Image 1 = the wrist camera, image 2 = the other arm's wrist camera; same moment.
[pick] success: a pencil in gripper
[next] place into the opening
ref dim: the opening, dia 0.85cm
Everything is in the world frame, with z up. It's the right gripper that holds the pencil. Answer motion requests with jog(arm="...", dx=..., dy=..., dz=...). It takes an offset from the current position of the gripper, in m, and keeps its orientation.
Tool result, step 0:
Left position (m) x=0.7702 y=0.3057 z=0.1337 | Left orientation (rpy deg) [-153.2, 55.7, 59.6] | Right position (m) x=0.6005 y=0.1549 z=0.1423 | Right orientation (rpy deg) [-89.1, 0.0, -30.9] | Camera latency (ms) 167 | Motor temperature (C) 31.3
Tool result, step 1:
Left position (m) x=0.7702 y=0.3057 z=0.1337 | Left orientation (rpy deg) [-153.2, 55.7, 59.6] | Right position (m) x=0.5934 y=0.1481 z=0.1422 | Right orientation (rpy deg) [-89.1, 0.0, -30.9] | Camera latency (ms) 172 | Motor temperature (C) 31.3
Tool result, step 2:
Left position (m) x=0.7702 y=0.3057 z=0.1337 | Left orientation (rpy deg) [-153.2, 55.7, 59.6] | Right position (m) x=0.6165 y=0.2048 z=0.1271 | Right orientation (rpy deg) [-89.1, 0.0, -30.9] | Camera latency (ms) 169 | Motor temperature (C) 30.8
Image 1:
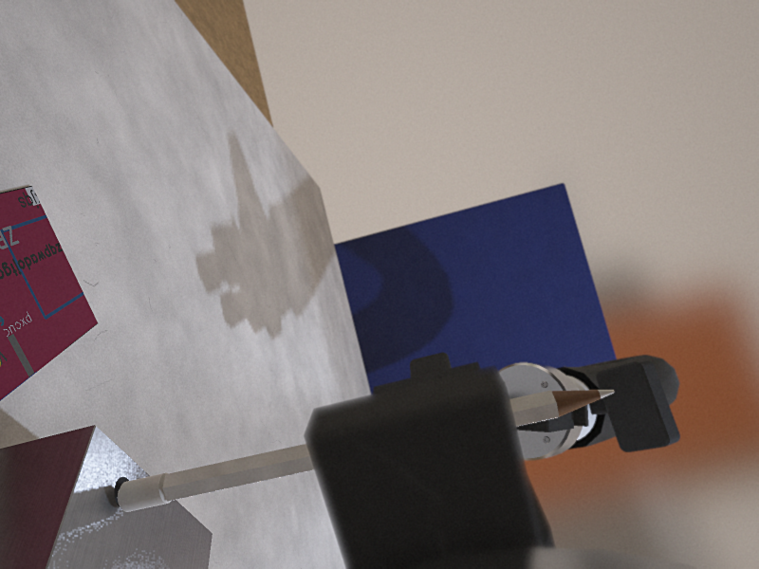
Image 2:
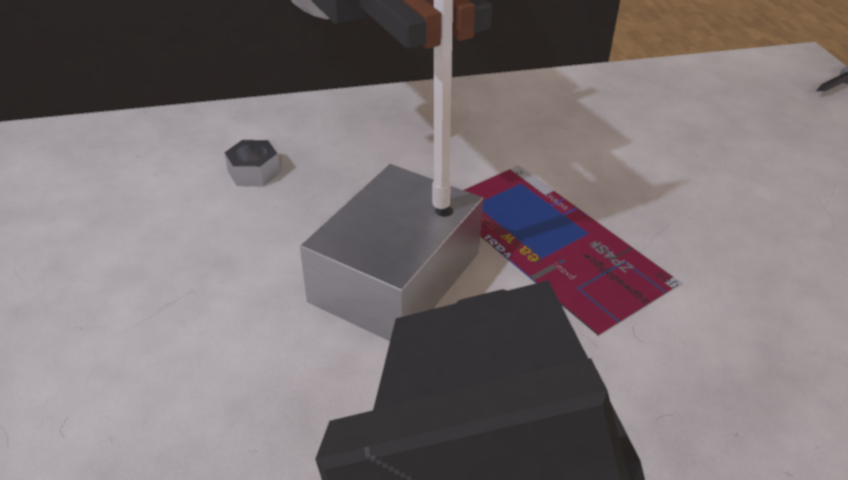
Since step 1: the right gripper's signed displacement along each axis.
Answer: x=0.0231 y=0.0567 z=-0.0151
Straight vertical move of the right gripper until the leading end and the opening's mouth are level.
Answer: jog(arm="right", dx=0.0000, dy=0.0000, dz=-0.0016)
